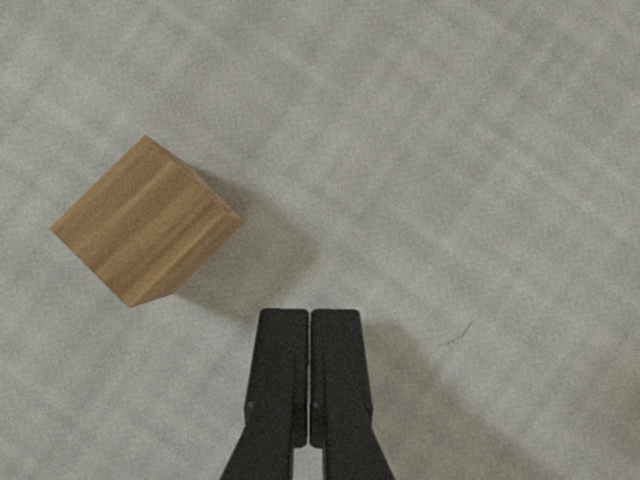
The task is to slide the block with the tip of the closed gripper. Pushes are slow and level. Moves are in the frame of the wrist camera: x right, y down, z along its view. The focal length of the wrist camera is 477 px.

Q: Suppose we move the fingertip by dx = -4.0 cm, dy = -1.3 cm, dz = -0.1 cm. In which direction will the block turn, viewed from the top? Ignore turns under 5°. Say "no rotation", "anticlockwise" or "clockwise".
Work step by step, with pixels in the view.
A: The push goes from [309, 328] to [128, 271].
In the view, it goes mostly left.
The center of mass is at [160, 224].
The push's line passes below the center of mass.
Pushing left, below the center of mass, turns it clockwise.
Answer: clockwise
